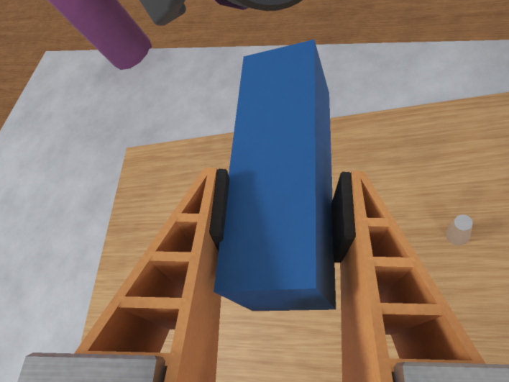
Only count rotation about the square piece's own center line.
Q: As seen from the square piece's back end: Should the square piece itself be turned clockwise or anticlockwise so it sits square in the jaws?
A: clockwise
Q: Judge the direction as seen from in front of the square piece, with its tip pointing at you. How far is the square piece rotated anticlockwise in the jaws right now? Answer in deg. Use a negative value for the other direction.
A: -18
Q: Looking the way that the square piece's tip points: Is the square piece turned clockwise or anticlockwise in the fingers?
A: anticlockwise
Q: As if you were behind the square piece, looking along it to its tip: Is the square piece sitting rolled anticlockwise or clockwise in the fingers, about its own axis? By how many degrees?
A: anticlockwise, 18°
